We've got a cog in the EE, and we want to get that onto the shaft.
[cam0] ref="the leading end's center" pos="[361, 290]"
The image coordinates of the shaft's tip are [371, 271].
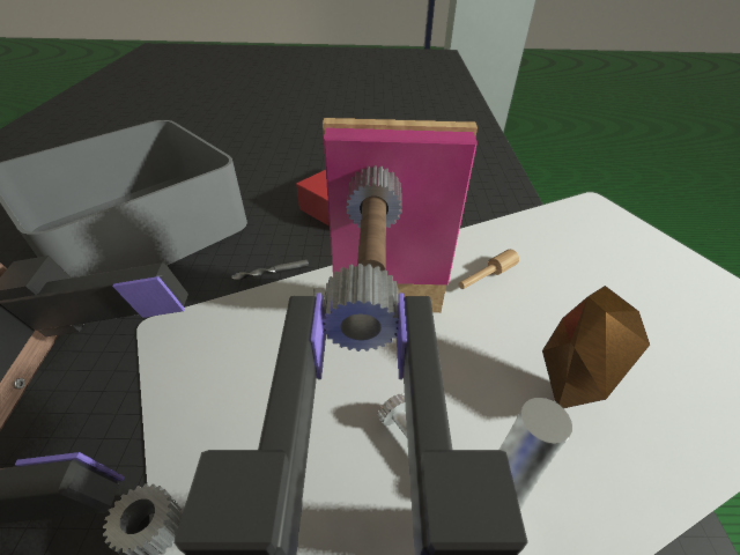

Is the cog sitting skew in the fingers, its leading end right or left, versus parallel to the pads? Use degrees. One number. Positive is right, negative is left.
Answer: 0
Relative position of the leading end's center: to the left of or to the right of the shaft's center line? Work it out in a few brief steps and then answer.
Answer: Leading end at [361, 290], shaft at [371, 271]
Gap along the axis ≈ 13.5 mm
Pushed straight on, it lands at [363, 267]
Its miss has a component of 7.8 px left
Scale that way ≈ 2.45 px/mm
Offset = 7.8 / 2.45 = 3.2 mm
So: Left
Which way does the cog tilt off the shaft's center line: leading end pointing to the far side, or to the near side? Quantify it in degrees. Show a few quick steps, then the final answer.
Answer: If it were straight, the cog would be seen about 44° from end-on
It's seen about 45° from end-on
Its rear end leans 45 - 44 = 1° to the far side, so its leading end points to the near side
So: 1 degree to the near side
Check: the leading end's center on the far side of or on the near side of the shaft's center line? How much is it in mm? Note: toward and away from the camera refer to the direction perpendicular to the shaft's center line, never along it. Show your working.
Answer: Leading end at [361, 290], shaft at [371, 271]
Gap along the axis ≈ 13.5 mm
Pushed straight on, it lands at [363, 267]
Its miss has a component of 2.9 px to the near side
Scale that way ≈ 1.85 px/mm
Offset = 2.9 / 1.85 = 1.6 mm
So: 1.6 mm to the near side
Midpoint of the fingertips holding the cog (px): [360, 313]
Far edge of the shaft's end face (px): [370, 281]
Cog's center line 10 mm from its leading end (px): [361, 310]
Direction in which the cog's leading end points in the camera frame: [0.00, -0.70, 0.71]
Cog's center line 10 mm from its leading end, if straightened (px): [360, 309]
